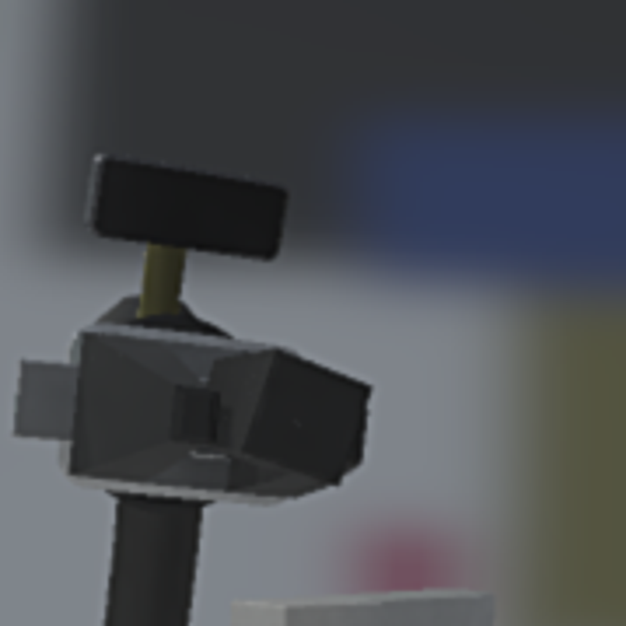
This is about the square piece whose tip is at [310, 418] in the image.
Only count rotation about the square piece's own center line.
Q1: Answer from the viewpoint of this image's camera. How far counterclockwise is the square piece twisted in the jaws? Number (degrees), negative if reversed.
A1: -13

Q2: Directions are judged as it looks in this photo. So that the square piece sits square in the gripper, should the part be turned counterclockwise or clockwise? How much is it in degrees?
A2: Counterclockwise, 13 degrees

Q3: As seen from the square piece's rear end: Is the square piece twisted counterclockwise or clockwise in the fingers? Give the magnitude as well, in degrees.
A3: Counterclockwise, 13 degrees

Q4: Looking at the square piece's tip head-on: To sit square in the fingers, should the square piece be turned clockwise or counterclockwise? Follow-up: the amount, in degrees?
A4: Counterclockwise, 13 degrees
